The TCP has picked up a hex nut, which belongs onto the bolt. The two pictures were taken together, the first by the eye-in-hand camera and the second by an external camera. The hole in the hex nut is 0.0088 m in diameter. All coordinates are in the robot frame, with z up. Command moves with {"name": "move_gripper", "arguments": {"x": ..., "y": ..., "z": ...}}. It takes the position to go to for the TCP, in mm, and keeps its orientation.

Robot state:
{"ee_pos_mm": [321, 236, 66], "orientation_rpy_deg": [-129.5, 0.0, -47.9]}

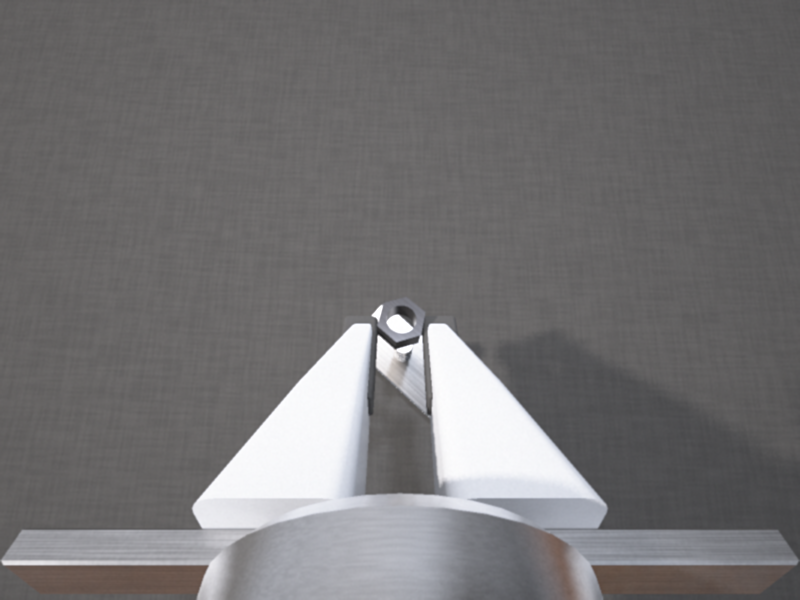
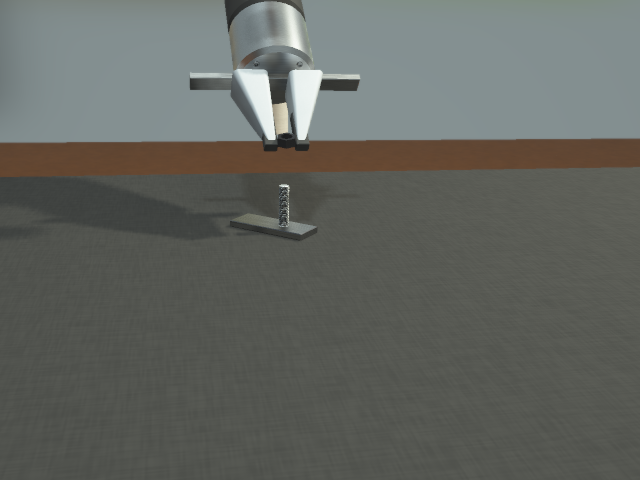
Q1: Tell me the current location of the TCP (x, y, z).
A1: [321, 236, 66]
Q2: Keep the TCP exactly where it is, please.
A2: {"name": "move_gripper", "arguments": {"x": 321, "y": 236, "z": 66}}
